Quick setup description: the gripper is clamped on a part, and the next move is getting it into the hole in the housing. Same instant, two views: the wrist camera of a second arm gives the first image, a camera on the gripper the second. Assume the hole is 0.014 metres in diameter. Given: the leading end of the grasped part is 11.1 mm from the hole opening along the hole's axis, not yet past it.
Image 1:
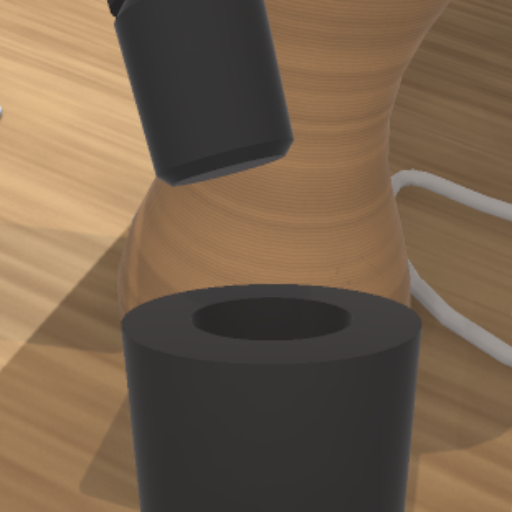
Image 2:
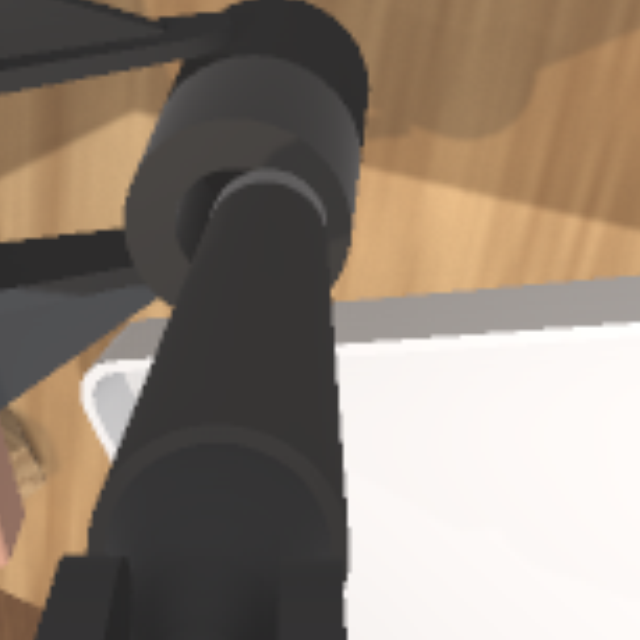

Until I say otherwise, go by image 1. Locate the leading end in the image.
[228, 171]
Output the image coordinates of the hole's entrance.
[271, 316]
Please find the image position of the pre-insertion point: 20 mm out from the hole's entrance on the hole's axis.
[270, 44]
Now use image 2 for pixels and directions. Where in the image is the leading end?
[268, 226]
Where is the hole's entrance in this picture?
[237, 227]
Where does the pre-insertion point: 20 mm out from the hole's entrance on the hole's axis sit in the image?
[216, 303]
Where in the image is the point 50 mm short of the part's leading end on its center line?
[255, 313]
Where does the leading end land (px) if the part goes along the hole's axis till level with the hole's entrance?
[277, 187]
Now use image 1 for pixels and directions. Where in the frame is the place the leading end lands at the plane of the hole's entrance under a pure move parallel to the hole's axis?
[232, 301]
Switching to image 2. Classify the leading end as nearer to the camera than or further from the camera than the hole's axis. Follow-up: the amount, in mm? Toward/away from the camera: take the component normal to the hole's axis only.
Nearer, 5.9 mm
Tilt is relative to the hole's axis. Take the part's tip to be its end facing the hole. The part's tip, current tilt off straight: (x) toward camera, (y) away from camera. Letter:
y
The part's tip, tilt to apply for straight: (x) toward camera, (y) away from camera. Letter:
x
